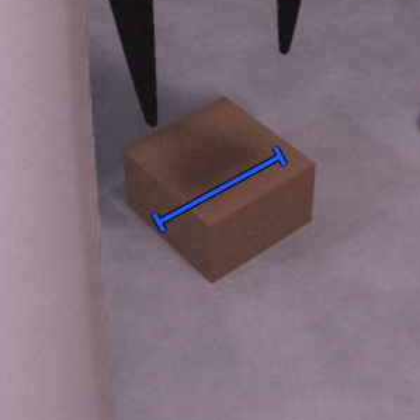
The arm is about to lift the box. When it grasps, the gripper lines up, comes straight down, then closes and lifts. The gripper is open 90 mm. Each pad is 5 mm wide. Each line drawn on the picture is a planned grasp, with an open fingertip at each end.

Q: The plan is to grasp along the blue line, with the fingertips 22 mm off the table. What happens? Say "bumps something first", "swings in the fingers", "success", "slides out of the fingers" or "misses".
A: success
